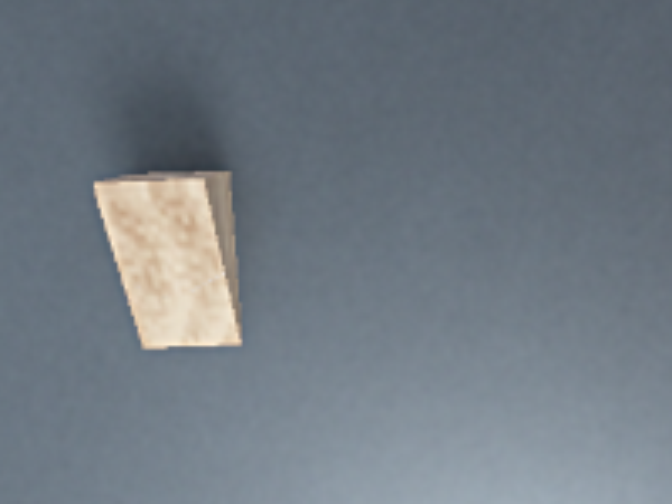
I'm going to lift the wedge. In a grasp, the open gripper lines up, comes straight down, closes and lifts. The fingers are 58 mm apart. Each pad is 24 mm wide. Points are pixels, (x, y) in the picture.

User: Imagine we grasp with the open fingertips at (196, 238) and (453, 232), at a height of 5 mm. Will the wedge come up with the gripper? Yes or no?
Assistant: No
